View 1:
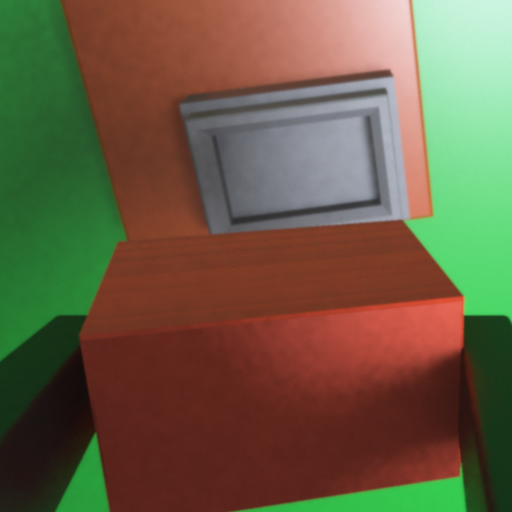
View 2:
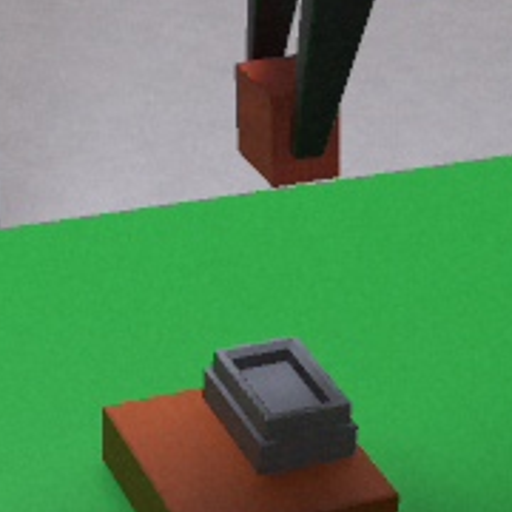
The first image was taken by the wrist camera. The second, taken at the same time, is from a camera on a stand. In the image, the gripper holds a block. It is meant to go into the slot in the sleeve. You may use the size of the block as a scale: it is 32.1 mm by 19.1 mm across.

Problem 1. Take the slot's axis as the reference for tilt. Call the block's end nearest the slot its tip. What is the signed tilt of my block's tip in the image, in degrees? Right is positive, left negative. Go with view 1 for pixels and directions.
-7°

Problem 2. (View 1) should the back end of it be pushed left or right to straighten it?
left

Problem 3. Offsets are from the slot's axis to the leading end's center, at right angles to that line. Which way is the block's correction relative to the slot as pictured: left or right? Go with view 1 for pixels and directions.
Right

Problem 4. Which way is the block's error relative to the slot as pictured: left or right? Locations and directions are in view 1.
Left

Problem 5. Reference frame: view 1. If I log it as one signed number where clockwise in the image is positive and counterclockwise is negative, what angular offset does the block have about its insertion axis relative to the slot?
6°

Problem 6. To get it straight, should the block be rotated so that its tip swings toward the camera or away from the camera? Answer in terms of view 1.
Toward the camera

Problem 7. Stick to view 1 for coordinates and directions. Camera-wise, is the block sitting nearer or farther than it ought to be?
nearer

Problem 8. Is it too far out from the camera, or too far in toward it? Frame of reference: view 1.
Too far in toward the camera, 4.1 mm.
